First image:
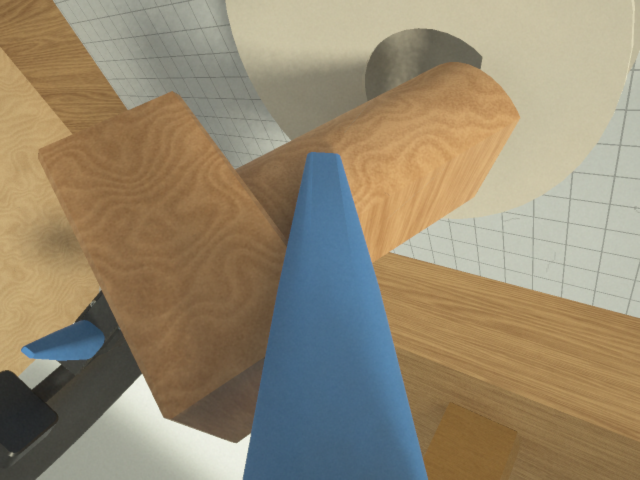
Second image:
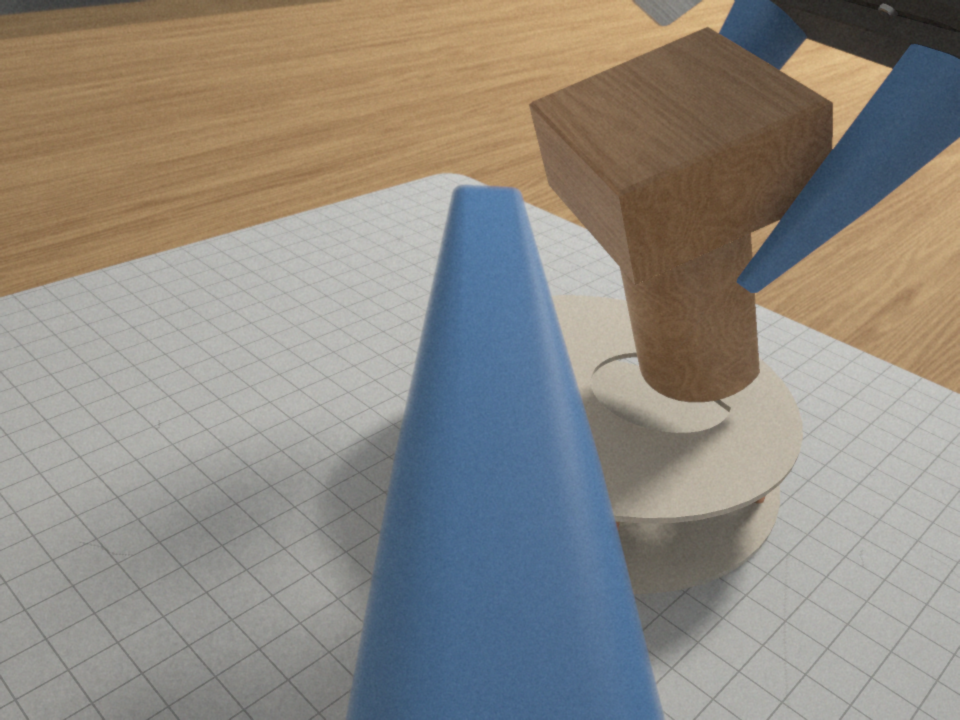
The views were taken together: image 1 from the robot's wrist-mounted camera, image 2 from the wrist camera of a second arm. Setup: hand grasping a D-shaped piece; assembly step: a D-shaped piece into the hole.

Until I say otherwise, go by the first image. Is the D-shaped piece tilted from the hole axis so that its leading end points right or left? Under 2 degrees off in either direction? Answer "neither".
right
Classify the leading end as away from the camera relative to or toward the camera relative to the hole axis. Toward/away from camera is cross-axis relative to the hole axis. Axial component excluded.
toward
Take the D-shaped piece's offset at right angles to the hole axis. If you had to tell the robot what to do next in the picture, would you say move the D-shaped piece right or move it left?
I'd say move it left.
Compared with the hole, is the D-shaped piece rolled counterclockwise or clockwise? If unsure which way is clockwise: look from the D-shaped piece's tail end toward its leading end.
clockwise
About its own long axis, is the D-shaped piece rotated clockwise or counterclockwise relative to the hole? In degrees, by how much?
clockwise, 13 degrees
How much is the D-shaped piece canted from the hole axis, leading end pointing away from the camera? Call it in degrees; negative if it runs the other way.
-9
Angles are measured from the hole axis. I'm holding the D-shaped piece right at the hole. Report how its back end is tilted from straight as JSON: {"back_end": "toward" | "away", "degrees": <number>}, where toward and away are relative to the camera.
{"back_end": "away", "degrees": 9}
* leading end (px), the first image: (464, 135)
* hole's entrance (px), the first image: (427, 104)
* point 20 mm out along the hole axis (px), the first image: (397, 141)
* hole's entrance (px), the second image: (660, 389)
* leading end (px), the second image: (700, 356)
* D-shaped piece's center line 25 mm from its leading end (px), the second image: (693, 302)
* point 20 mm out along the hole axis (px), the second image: (671, 339)
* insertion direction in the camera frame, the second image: [-0.08, 0.84, 0.54]
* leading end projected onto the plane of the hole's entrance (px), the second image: (695, 378)
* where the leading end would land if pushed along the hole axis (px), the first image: (476, 117)
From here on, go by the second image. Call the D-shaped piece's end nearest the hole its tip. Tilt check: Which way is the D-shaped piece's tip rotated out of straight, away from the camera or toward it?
The tip is rotated 17° away from the camera.
